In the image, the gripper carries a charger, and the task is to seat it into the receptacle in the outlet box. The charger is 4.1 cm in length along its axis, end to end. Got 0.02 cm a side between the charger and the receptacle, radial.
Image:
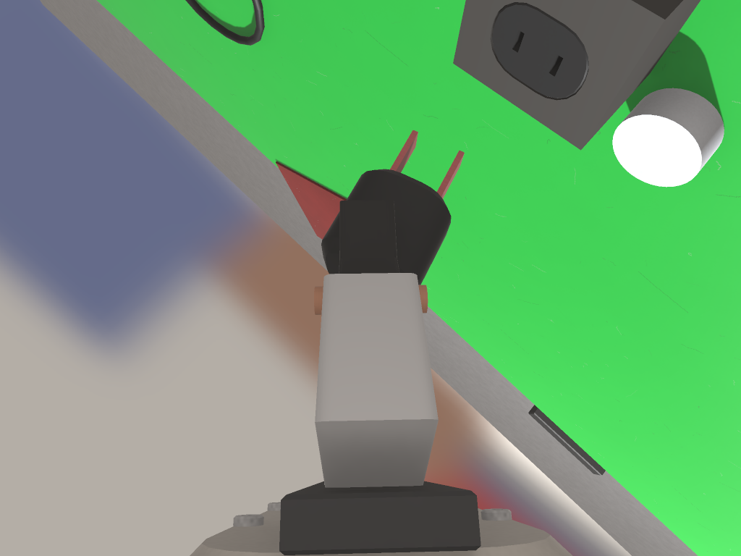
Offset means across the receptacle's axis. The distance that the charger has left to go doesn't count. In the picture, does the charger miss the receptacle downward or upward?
It misses upward in the picture.

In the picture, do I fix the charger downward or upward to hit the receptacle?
Fix it downward in the picture.

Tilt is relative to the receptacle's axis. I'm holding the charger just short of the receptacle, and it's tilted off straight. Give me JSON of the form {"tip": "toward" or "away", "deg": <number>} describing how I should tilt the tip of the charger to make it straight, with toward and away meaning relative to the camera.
{"tip": "toward", "deg": 5}

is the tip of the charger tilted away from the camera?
yes

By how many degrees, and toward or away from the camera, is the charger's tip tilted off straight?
5 degrees, away from the camera.

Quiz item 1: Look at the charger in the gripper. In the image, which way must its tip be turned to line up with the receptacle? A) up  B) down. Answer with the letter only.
B

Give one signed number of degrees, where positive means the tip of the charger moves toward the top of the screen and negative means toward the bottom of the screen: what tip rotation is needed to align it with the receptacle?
-14
